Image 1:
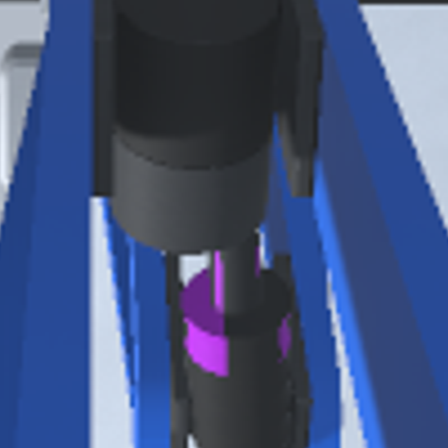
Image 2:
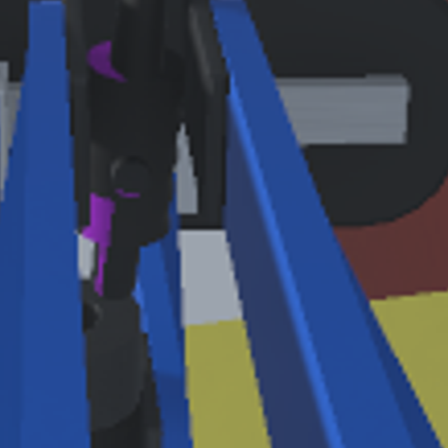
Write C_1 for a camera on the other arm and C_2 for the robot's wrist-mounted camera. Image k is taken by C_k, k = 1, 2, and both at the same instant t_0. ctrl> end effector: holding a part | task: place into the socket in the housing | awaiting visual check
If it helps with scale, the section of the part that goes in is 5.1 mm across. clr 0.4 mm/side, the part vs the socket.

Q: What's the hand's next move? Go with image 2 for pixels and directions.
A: Swing the part's back end 4.1° to the left, pivoting on its tip. Move the part 4 mm to the left and 2 mm nearer to the camera. Then slide it straight in.
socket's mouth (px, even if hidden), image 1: (188, 201)
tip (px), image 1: (233, 229)
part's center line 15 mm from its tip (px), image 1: (237, 342)
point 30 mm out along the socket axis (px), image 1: (179, 419)
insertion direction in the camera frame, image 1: [0.00, -0.84, -0.55]
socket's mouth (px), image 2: (74, 315)
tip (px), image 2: (112, 290)
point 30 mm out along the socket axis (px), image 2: (75, 70)
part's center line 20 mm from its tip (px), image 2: (129, 131)
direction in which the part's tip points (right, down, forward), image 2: [-0.07, 0.90, 0.43]
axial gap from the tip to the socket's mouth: 2 mm
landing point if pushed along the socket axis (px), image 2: (112, 304)
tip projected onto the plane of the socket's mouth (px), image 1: (234, 214)
